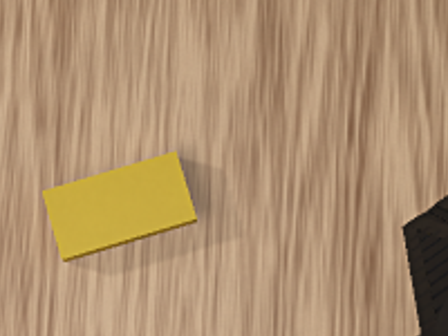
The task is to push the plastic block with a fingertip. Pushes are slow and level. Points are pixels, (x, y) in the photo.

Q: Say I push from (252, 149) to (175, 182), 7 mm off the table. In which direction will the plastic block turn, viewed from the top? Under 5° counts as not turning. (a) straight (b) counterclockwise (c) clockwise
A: a
